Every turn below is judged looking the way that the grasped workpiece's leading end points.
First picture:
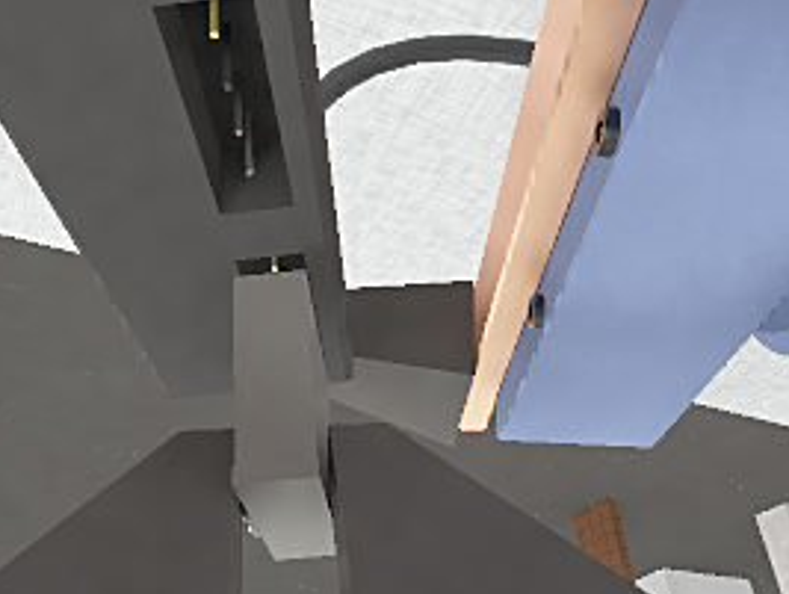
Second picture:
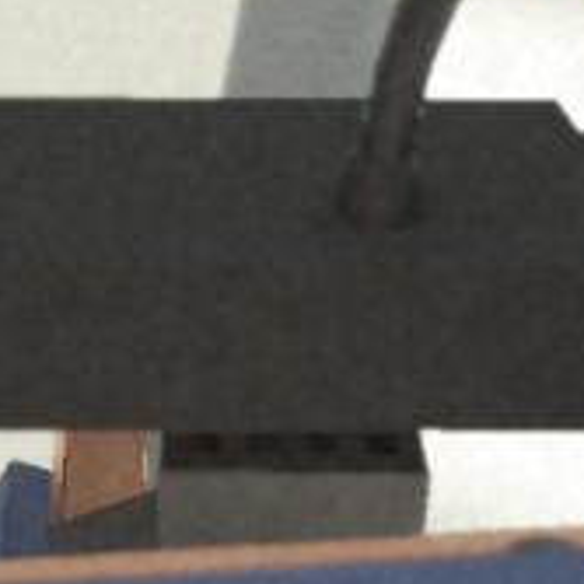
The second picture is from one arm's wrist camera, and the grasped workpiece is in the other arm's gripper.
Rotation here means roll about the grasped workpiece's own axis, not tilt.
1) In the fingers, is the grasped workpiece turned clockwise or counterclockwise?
counterclockwise
